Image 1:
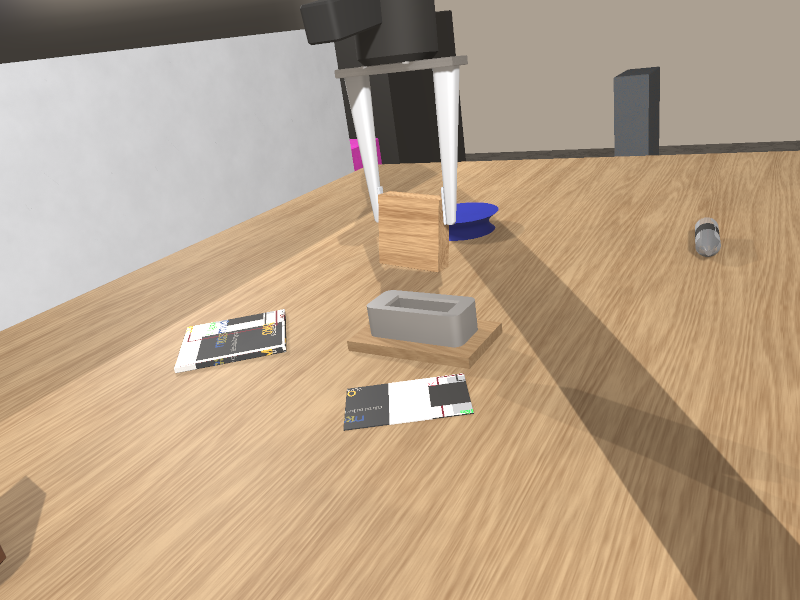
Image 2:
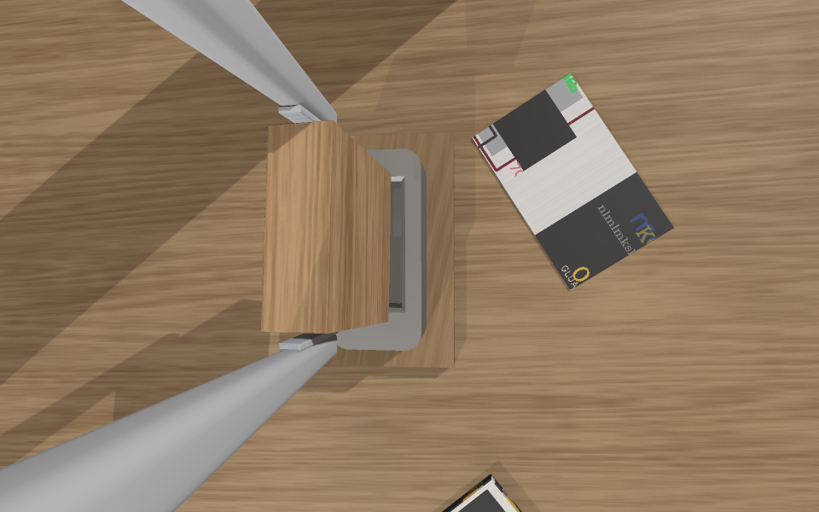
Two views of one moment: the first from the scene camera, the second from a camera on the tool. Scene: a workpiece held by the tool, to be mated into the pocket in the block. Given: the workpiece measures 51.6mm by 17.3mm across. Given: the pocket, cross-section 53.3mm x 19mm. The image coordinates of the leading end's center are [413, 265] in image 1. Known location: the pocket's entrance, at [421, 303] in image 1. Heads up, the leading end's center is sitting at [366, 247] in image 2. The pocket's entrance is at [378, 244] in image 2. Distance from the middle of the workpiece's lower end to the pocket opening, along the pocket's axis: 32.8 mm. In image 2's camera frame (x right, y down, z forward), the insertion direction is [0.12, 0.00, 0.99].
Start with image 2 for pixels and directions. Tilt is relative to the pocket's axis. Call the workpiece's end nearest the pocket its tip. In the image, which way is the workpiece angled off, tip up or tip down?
Tip down

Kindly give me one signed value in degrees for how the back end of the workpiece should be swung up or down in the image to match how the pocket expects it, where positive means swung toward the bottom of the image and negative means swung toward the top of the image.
+5°

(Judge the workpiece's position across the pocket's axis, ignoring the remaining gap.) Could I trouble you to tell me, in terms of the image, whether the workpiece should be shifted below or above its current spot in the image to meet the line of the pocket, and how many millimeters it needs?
Above, 1.7 mm

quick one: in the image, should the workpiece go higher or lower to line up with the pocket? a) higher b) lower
a
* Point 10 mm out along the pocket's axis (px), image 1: [420, 291]
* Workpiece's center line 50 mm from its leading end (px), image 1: [413, 200]
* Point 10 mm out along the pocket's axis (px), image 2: [373, 243]
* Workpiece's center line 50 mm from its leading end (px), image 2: [303, 227]
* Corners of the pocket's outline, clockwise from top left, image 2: [356, 181], [400, 180], [401, 308], [356, 307]
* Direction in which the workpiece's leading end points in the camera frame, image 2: [0.23, 0.08, 0.97]
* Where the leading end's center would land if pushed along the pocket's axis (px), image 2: [382, 248]
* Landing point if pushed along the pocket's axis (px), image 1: [418, 303]

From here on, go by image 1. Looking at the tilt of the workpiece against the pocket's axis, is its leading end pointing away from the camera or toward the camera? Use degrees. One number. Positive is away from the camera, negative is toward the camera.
-3

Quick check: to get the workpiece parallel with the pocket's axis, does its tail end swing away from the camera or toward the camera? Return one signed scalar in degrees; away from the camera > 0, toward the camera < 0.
-3
